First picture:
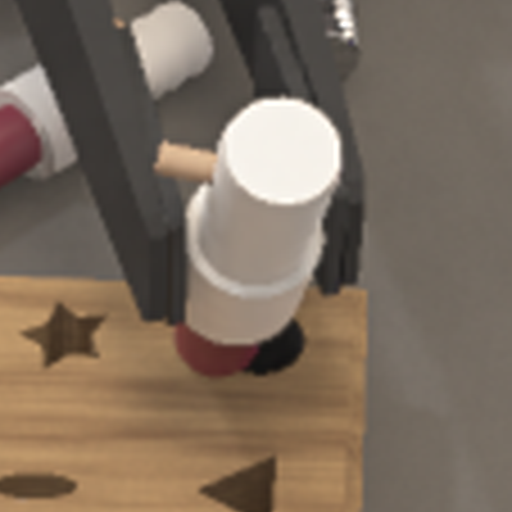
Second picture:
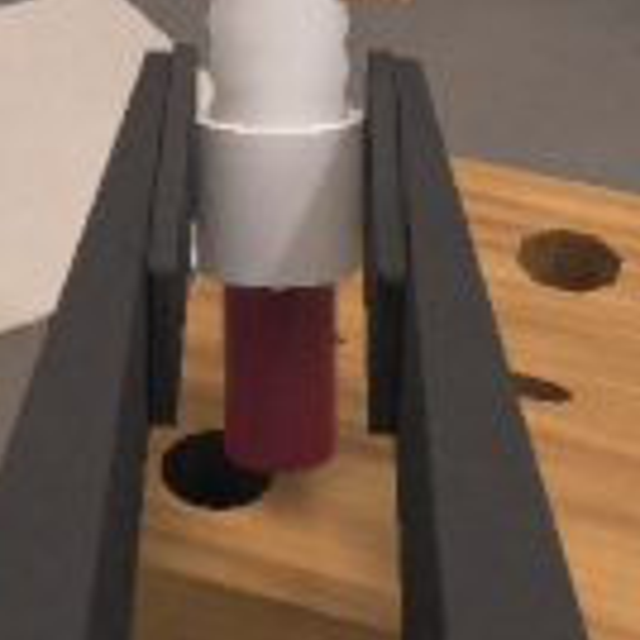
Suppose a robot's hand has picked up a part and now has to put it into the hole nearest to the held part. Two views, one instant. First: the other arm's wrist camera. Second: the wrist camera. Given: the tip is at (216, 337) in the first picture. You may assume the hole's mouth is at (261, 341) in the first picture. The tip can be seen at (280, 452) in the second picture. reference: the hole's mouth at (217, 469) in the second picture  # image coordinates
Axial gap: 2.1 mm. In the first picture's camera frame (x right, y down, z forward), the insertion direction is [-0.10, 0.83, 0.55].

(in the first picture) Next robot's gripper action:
Swing the part's top 8 degrees left and 20 degrees farther from the camera, pivoting on its tip. Shift the part 5.0 mm right and 1.2 mm farther from the camera. Then push it straight in.
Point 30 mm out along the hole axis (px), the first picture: (267, 142)
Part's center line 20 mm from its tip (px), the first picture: (242, 265)
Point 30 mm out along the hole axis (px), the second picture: (227, 170)
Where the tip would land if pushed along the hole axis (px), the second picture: (279, 472)
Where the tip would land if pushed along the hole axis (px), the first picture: (216, 350)
